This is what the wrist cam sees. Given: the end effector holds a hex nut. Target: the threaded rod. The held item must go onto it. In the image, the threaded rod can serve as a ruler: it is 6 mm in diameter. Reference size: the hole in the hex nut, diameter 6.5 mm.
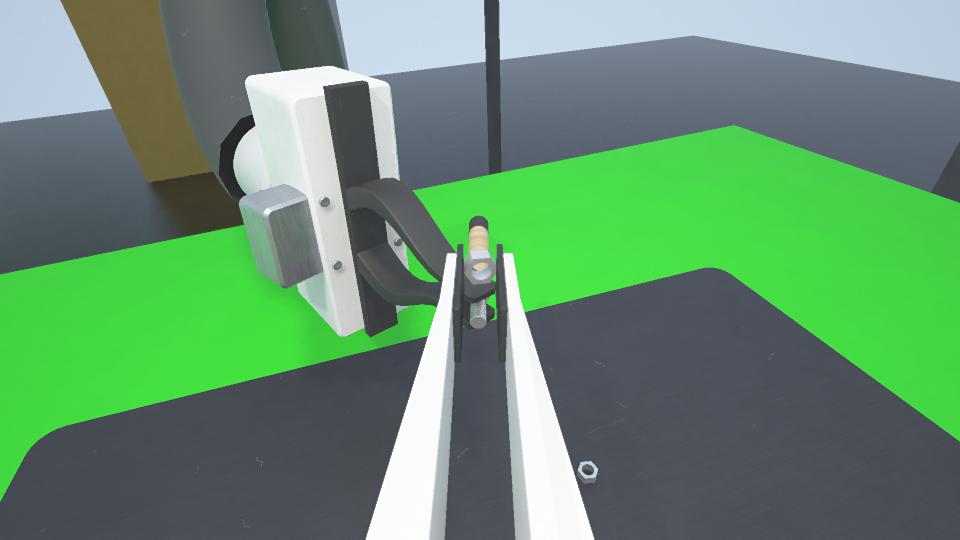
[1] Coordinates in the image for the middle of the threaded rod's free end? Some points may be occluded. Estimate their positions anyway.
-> (478,322)
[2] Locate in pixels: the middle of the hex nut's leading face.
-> (478,262)
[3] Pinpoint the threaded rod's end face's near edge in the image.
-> (478,316)
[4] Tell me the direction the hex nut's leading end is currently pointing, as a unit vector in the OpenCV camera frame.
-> [-0.17, -0.55, 0.82]
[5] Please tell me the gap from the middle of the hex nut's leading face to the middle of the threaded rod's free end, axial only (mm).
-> 1.0
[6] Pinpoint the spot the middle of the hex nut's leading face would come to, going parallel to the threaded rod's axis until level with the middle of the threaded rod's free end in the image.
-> (478,261)
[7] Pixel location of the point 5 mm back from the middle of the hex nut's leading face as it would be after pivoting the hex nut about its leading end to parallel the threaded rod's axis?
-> (478,271)
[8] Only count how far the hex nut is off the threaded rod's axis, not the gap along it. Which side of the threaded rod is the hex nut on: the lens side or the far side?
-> the lens side
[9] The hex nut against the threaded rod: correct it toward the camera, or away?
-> away
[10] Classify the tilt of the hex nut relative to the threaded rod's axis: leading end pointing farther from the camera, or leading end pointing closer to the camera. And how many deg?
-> 1° closer
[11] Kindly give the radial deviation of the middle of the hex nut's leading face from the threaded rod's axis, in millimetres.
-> 25.8
